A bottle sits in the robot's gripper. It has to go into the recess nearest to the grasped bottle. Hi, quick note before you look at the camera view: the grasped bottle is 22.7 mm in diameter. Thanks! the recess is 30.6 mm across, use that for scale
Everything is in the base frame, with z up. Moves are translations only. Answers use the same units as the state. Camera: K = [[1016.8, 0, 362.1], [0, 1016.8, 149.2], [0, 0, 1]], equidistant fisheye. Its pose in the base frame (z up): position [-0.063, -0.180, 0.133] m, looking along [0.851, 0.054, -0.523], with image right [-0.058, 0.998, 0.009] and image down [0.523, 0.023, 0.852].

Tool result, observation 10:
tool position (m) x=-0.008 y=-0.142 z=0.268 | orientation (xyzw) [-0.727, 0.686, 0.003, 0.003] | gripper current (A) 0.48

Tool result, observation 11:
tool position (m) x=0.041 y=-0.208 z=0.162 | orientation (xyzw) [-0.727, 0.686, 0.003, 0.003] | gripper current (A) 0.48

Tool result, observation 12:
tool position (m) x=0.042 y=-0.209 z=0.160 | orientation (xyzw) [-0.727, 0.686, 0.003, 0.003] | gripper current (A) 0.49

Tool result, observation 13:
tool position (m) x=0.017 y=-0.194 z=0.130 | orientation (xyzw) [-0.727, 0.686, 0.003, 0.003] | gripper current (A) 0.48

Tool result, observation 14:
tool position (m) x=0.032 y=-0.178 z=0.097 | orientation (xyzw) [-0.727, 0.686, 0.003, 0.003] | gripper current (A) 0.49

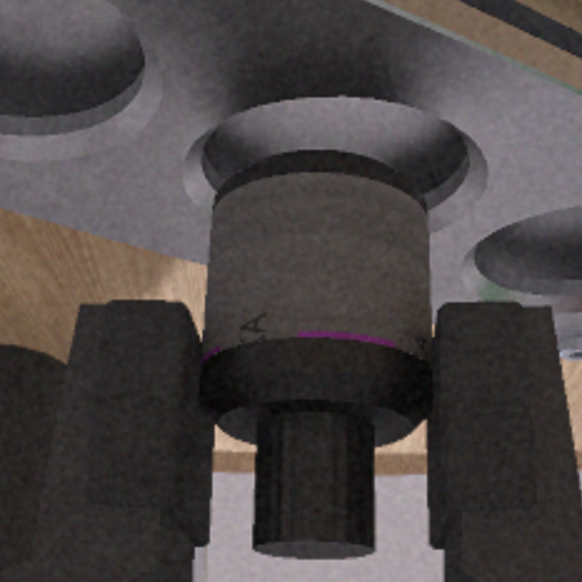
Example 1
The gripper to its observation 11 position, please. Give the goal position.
x=0.041 y=-0.208 z=0.162
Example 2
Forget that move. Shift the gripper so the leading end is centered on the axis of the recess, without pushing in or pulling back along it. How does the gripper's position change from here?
x=0.005 y=0.002 z=0.000
